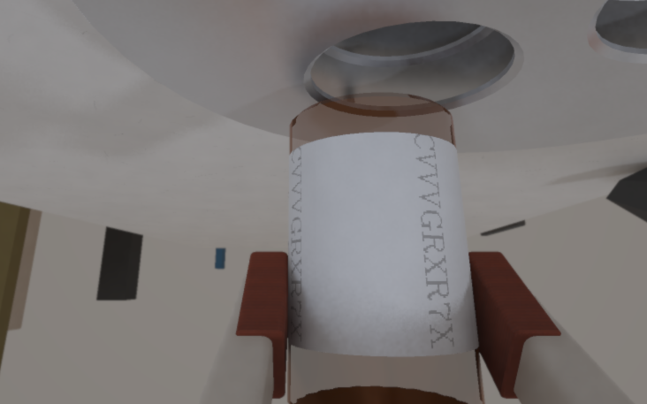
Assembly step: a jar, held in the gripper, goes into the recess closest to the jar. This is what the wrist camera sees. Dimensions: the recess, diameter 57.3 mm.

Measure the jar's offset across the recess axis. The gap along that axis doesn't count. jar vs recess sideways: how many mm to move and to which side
12 mm, right
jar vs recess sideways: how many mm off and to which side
12 mm, left
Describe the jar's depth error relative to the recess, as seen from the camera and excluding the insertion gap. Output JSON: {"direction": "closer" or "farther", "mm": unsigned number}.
{"direction": "farther", "mm": 11}
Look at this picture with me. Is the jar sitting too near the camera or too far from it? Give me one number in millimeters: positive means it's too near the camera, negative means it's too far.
-11 mm
